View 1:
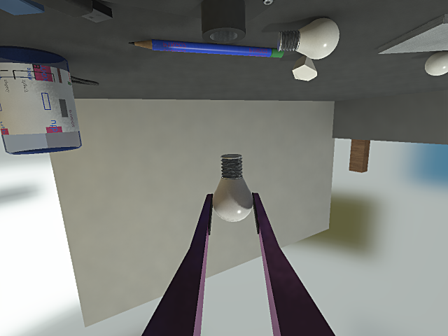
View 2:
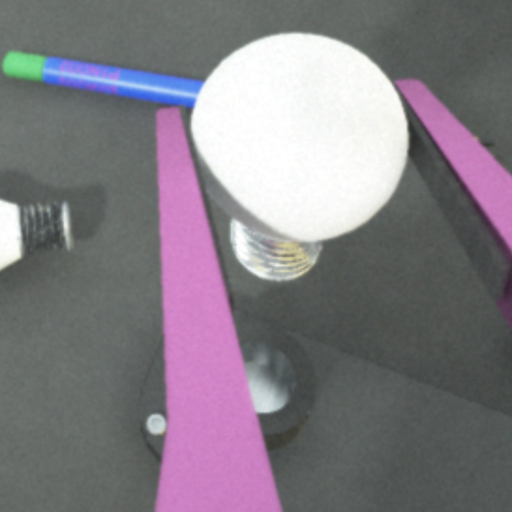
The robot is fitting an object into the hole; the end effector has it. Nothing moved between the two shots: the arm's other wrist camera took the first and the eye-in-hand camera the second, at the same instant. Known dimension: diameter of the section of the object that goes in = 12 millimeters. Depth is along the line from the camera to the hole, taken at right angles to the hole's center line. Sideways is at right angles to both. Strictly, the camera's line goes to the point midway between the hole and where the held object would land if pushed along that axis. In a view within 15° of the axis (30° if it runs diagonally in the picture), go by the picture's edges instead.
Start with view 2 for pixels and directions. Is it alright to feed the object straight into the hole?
Not yet. Shift the object 2 mm to the right and 1 mm further from the camera. Then guide it straight in.
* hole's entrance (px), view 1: (223, 36)
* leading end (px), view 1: (231, 155)
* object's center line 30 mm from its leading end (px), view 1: (232, 207)
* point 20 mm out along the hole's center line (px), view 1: (225, 80)
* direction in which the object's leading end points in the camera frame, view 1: [-0.03, -0.98, -0.22]
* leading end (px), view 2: (274, 242)
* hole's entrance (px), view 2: (259, 376)
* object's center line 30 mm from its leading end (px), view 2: (299, 116)
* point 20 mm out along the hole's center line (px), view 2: (267, 339)
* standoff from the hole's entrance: 59 mm
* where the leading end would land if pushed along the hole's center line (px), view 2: (248, 377)
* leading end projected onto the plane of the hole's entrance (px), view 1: (227, 36)
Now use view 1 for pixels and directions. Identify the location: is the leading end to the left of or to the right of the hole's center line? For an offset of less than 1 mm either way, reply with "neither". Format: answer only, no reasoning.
right
